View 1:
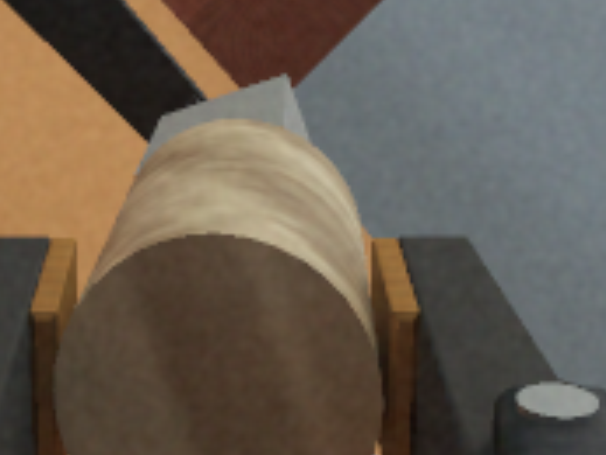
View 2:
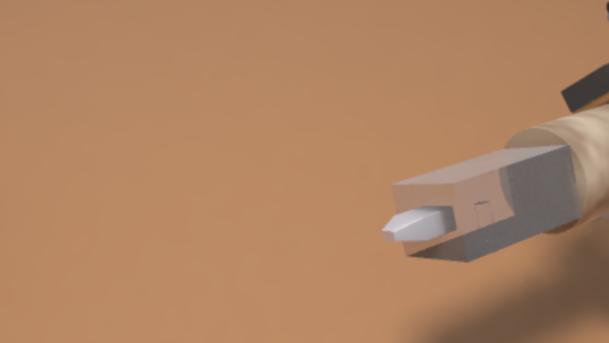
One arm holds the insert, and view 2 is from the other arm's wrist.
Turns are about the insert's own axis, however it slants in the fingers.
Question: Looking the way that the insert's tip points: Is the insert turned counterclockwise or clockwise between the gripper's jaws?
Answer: counterclockwise
